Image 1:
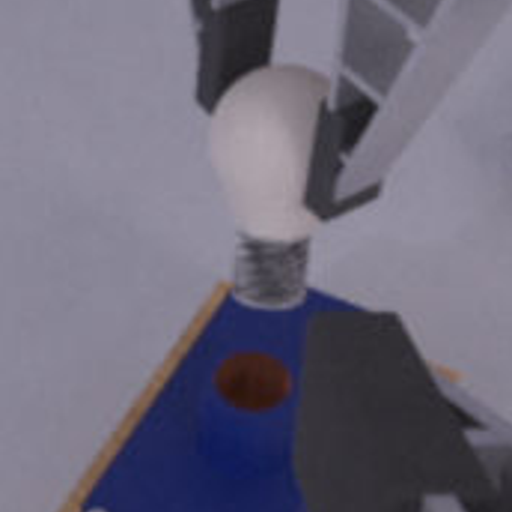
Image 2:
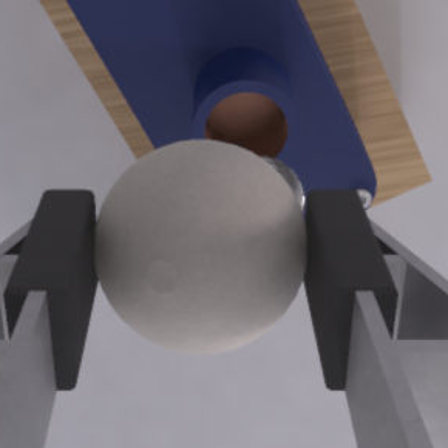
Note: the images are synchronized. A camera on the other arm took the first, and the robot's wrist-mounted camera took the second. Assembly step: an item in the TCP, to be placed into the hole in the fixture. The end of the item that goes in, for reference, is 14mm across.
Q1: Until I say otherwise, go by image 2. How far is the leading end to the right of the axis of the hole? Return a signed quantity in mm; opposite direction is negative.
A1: +1.3
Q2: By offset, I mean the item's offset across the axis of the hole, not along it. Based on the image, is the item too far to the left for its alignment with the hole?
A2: No
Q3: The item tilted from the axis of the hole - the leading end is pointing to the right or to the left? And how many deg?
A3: 16 deg right
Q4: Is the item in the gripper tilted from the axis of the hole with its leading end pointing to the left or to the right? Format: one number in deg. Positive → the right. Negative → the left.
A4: +16
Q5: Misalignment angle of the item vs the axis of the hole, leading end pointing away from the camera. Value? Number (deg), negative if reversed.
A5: +18
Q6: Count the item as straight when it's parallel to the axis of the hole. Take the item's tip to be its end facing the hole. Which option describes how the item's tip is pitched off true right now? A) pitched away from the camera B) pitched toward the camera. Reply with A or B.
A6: A
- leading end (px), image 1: (267, 295)
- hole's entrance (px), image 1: (251, 381)
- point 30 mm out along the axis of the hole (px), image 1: (264, 278)
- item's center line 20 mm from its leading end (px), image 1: (277, 193)
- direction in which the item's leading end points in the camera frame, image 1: [-0.01, 0.89, 0.45]
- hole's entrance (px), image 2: (246, 131)
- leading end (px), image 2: (262, 198)
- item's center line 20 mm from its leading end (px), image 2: (224, 227)
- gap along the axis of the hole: 26.7 mm
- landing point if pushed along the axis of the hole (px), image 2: (253, 131)
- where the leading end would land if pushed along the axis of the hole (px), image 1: (256, 385)
